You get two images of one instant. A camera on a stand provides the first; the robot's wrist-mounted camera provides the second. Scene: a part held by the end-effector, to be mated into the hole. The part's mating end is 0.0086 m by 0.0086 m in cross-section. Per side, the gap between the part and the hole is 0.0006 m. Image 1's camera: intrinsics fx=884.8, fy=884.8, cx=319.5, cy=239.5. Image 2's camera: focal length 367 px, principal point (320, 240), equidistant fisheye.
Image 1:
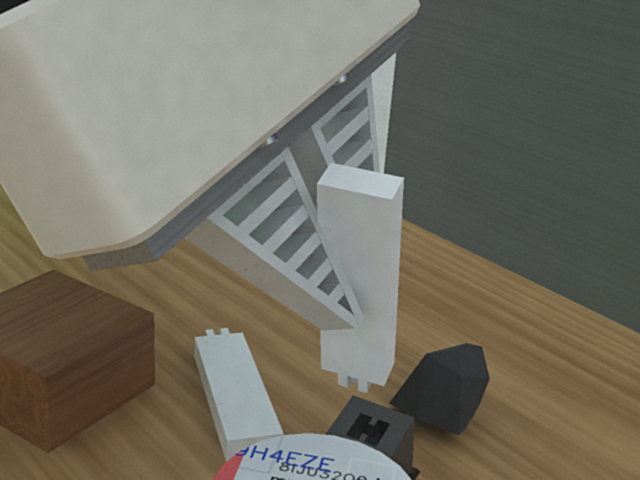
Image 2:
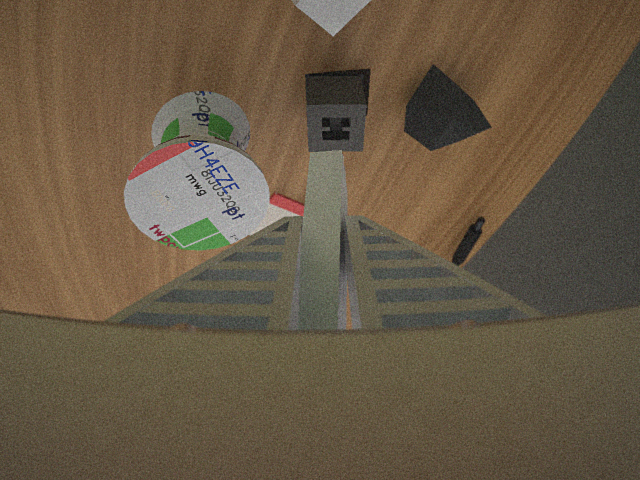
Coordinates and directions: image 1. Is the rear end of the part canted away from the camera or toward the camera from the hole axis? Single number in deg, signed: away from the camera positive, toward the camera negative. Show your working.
If it were straight, the part would be seen about 46° from end-on
It's seen about 42° from end-on
Its rear end leans 46 - 42 = 4° toward the camera, so its leading end points away from the camera
Answer: -4
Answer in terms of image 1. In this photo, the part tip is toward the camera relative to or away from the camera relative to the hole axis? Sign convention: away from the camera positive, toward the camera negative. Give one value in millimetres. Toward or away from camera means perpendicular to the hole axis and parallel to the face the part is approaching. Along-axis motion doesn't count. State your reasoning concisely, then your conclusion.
Image 1: leading end at (357, 379), hole at (368, 429)
Image 2: leading end at (330, 161), hole at (336, 129)
Let g be the gap along the axis, d the offset away from image 1's camera, and s the offset to the right in image 1
s ≈ -3.0 mm
In image 1 it looks 13.5 mm out along the axis: 0.68 g + 0.73 d + 0.01 s = 13.5
In image 2 it looks 10.2 mm out along the axis: 0.56 g - 0.32 d + 0.76 s = 10.2
Solving: g = 21.5 mm, d = -1.5 mm
Answer: -1.5
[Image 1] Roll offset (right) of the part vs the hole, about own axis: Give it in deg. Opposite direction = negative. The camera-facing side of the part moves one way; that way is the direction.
7
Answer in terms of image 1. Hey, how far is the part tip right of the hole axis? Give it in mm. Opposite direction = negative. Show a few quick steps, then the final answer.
Leading end at (357, 379), hole at (368, 429)
Gap along the axis ≈ 21.5 mm
Pushed straight in, it lands at (358, 432)
Its miss has a component of 10.2 px left
Scale that way ≈ 3.4 px/mm
Offset = 10.2 / 3.4 = 3.0 mm
Answer: -3.0
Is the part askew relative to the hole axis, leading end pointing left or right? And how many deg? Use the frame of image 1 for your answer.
left, 1°
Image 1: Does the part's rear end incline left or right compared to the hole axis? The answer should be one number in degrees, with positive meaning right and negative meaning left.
1
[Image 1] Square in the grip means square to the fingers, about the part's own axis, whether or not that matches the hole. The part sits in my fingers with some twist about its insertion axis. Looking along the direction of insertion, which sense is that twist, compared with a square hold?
Counterclockwise
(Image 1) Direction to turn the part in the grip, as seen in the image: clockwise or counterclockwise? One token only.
clockwise
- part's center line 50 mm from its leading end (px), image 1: (359, 241)
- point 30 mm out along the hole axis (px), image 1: (368, 353)
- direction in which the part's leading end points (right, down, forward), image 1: [0.02, 0.77, 0.63]
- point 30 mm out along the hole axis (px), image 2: (339, 184)
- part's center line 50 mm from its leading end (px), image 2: (323, 308)
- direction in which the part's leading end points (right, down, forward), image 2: [0.05, -0.81, 0.59]
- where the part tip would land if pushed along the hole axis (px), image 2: (329, 124)
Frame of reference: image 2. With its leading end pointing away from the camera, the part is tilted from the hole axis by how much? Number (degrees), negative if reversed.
-2
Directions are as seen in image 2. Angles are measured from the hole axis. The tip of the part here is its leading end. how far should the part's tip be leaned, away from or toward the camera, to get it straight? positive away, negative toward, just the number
+2°
